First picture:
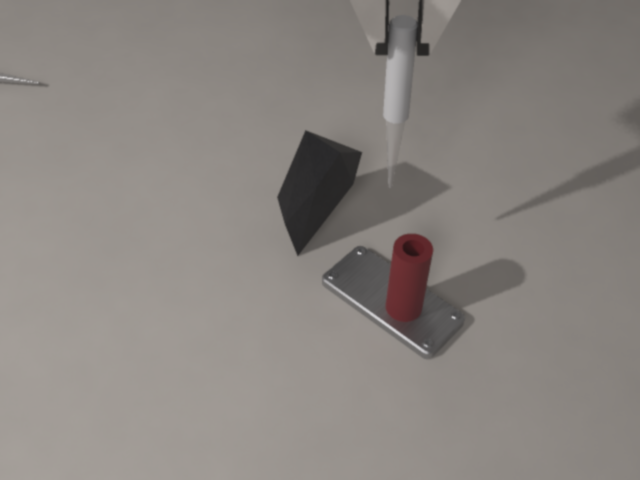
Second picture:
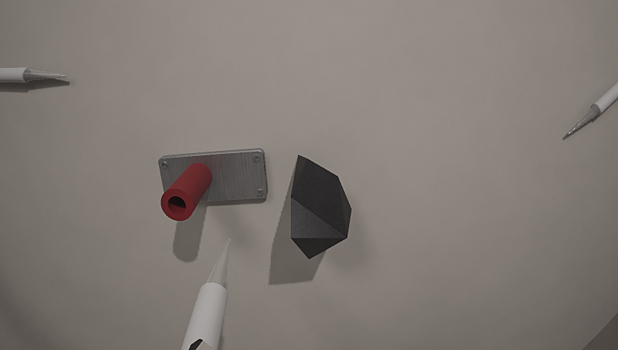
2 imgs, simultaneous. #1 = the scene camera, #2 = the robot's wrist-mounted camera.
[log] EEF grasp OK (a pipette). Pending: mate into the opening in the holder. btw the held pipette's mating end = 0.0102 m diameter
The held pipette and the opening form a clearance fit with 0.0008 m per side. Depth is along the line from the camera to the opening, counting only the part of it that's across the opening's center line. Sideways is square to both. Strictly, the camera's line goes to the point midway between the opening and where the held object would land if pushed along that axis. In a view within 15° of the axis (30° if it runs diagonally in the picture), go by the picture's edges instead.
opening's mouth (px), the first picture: (413, 248)
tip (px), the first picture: (390, 186)
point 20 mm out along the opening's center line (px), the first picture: (417, 222)
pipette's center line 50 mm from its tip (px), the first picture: (395, 116)
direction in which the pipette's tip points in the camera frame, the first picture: [0.00, 0.67, 0.74]
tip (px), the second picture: (229, 239)
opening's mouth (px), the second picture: (176, 205)
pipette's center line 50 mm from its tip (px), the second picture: (214, 292)
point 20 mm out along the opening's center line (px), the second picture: (165, 220)
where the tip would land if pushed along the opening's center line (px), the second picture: (231, 230)
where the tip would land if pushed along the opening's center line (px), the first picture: (388, 200)
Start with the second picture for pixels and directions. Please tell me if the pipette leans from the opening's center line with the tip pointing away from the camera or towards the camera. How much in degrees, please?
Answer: away, 1.4°
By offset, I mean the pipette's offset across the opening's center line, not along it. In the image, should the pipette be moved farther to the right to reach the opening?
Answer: No
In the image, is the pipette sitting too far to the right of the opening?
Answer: Yes
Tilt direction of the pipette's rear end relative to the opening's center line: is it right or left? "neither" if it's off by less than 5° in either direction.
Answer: neither
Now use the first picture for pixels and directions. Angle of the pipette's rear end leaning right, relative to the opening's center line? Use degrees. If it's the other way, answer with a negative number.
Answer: -1.5
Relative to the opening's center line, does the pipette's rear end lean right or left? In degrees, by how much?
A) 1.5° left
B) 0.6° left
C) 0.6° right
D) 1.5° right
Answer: A
